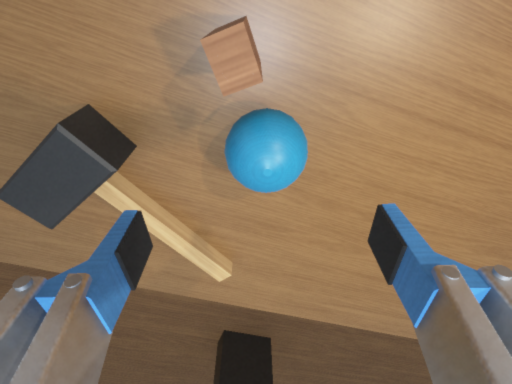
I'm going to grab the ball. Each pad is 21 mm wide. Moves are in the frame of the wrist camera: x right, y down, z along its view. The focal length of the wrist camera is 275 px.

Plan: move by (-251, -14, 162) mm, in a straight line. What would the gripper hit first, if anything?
The mallet

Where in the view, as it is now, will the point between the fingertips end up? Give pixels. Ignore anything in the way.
(11, 193)

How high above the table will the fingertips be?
30 mm
